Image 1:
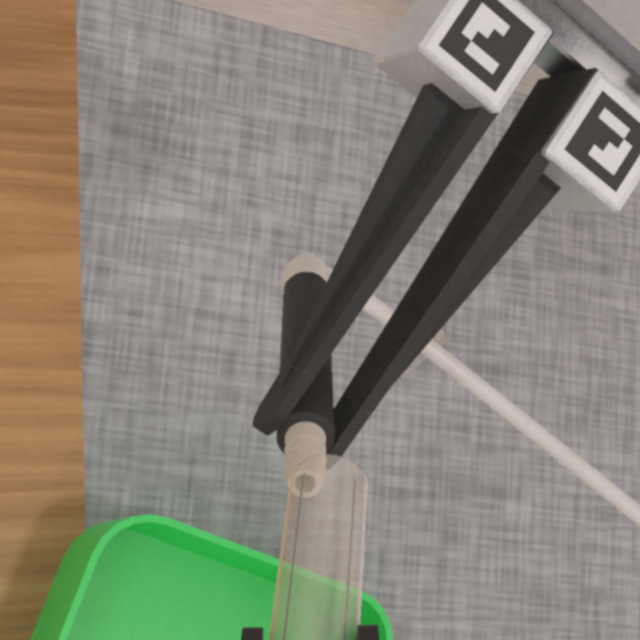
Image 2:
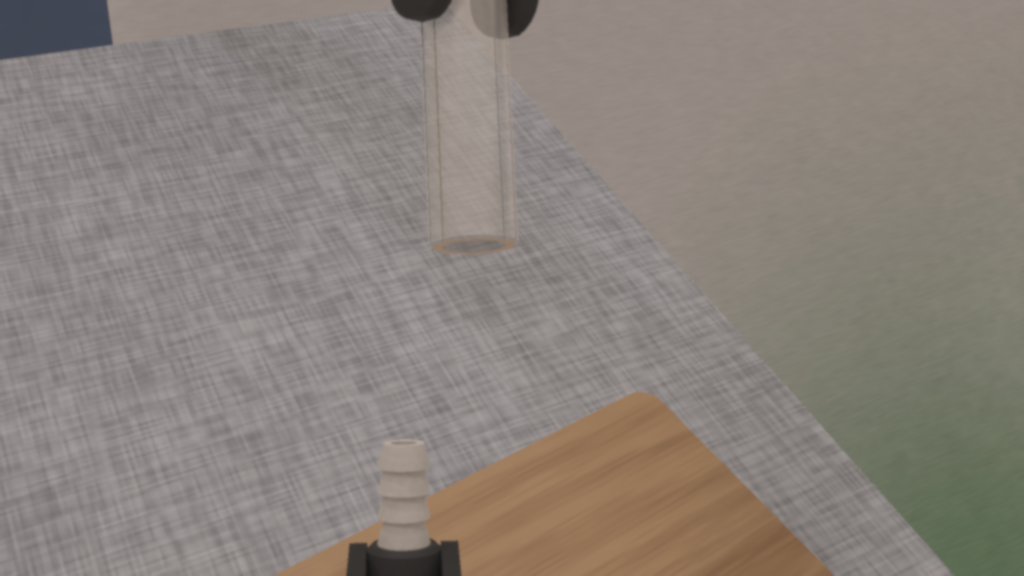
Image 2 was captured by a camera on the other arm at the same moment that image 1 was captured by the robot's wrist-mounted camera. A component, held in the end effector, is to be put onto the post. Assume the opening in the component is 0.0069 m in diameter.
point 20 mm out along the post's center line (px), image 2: (404, 281)
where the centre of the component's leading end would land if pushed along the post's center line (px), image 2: (473, 463)
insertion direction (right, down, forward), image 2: [0.00, 1.00, 0.02]
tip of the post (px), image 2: (404, 442)
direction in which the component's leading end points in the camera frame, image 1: [0.00, -0.57, 0.82]
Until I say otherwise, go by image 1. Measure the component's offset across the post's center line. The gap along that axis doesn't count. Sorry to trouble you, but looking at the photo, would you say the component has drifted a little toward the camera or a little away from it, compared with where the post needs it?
toward
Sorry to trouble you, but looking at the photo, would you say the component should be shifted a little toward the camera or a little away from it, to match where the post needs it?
away
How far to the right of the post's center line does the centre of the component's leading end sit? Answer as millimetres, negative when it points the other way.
3.3
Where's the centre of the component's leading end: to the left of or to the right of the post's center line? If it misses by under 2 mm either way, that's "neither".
right
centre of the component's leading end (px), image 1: (328, 482)
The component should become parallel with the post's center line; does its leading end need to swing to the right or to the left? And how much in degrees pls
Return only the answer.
4° left
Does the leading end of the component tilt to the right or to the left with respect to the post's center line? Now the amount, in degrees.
4° right
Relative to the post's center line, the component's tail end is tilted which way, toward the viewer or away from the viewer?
away
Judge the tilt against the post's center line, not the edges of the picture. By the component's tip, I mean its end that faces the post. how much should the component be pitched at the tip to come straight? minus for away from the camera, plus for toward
-9°
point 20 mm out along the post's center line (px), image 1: (304, 567)
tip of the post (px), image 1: (305, 483)
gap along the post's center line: 24.0 mm
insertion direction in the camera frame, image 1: [-0.08, -0.44, 0.90]
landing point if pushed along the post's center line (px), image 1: (326, 388)
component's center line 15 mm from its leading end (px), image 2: (468, 115)
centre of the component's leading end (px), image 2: (473, 246)
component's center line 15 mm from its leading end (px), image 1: (320, 570)
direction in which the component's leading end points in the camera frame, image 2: [0.05, 0.99, -0.15]
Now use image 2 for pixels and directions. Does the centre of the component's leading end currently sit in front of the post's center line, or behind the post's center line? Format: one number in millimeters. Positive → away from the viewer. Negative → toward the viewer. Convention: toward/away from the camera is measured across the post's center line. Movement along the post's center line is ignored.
-14.7
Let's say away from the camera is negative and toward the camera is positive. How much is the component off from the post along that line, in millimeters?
+14.7 mm
